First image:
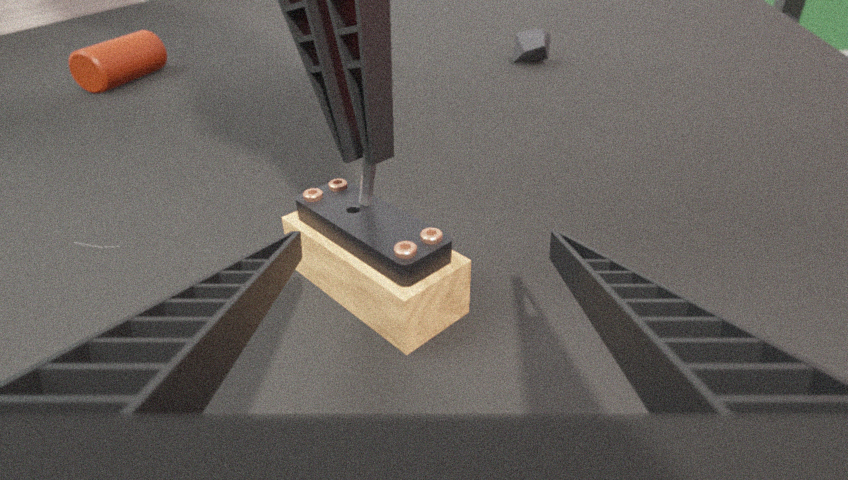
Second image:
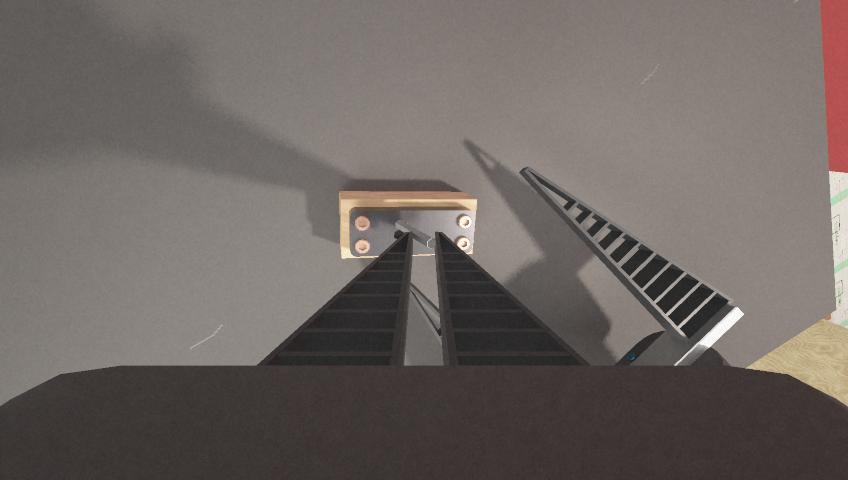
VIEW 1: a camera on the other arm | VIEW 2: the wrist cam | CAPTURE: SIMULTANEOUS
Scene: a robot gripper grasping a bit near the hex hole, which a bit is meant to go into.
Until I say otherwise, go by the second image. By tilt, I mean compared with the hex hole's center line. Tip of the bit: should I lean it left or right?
Right.
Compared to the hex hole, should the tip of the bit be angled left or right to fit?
Right.
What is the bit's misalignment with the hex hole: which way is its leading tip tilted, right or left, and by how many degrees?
Left, 14 degrees
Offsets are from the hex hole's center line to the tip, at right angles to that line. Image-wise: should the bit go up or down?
Down
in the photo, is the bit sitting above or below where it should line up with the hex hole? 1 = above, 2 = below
1
